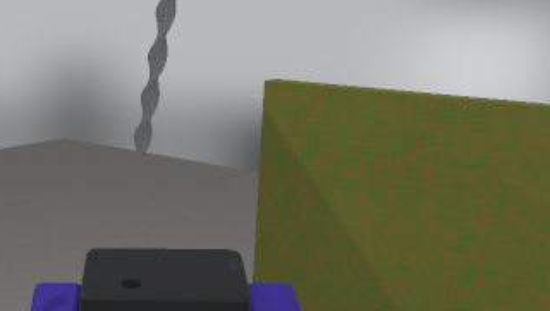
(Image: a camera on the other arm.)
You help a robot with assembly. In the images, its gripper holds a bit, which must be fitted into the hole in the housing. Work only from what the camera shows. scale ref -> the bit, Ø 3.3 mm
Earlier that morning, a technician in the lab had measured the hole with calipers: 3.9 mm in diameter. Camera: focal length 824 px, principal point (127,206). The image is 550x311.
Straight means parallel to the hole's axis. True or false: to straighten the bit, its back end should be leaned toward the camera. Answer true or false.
false
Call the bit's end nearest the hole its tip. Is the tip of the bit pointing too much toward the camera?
No
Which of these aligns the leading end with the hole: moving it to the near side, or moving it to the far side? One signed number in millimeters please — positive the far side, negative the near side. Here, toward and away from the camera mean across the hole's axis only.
-10.0
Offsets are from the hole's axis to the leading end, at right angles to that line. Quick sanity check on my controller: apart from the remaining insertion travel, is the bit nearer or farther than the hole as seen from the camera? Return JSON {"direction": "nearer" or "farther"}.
{"direction": "farther"}
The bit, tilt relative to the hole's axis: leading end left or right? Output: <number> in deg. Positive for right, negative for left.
-8.2
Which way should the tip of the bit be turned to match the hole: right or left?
Right
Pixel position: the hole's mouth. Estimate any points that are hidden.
(131,283)
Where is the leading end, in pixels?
(139,151)
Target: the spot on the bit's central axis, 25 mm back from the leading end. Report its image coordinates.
(162,30)
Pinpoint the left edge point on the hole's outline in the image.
(121,283)
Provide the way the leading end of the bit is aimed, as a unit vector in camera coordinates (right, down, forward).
[-0.14, 0.77, 0.62]
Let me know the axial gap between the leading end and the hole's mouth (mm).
22.6 mm
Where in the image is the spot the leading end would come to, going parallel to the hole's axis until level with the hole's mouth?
(138,260)
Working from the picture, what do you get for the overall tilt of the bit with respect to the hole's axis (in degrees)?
18.7°
